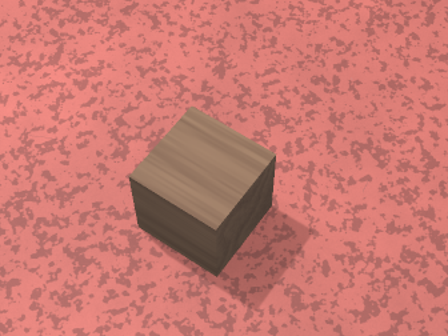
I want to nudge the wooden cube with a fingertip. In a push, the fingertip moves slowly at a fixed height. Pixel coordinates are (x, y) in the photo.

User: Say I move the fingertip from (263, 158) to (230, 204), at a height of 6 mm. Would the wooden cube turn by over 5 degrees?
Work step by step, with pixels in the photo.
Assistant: In the photo, it goes mostly down.
The center of mass is at (204, 192). Projected to the push's height, it's at (205, 210).
The push's line passes right of the center of mass.
Pushing down, right of the center of mass, turns it clockwise.
Answer: Yes
